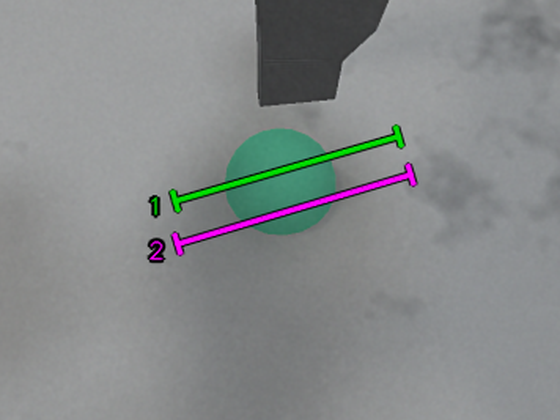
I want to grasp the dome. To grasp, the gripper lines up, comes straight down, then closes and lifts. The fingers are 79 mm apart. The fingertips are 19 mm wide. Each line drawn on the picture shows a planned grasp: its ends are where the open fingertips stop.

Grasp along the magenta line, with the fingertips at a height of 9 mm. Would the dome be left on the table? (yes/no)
yes
